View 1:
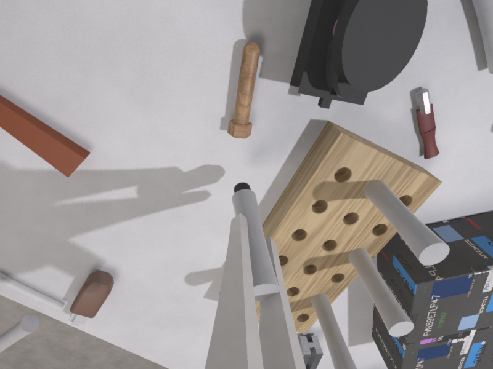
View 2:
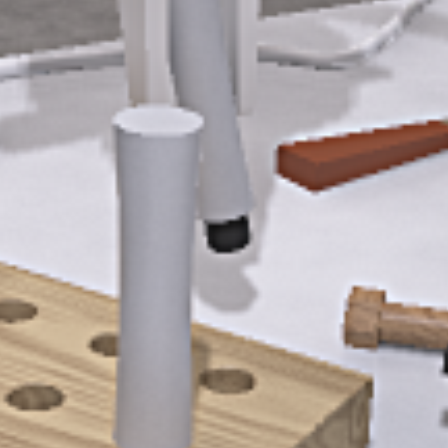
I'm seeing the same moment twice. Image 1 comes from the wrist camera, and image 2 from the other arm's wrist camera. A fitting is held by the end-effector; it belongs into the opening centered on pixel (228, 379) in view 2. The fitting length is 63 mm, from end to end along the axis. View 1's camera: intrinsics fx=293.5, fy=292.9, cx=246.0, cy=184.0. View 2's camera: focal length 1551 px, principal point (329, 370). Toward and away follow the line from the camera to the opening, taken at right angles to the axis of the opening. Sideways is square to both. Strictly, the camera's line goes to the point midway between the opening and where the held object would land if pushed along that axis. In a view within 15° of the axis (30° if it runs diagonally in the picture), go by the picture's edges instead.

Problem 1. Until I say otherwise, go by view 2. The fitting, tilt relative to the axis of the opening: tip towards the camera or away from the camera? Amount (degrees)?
away, 2°
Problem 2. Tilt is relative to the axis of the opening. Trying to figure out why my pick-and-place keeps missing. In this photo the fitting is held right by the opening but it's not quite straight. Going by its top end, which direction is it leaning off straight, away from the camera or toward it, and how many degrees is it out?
Toward the camera, 2°
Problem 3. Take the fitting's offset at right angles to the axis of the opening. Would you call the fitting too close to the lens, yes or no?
No
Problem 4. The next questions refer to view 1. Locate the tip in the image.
(241, 188)
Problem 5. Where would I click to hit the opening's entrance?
(342, 175)
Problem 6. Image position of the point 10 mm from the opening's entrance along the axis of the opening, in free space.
(349, 184)
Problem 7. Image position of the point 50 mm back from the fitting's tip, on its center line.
(257, 265)
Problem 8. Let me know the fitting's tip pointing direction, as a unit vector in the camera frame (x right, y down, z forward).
[-0.15, -0.66, 0.74]
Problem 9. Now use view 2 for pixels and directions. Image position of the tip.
(229, 243)
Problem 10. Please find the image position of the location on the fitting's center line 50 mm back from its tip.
(189, 12)
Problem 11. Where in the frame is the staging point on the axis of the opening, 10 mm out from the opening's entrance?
(230, 329)
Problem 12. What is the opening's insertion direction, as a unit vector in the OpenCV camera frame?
[-0.07, 0.88, 0.47]
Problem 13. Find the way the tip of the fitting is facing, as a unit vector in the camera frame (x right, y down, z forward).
[0.12, 0.85, 0.51]
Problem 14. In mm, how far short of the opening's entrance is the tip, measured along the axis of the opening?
1 mm
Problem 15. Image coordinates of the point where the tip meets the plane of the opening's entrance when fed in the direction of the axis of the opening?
(229, 247)
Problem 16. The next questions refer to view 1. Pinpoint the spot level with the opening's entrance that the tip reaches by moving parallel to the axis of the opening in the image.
(241, 187)
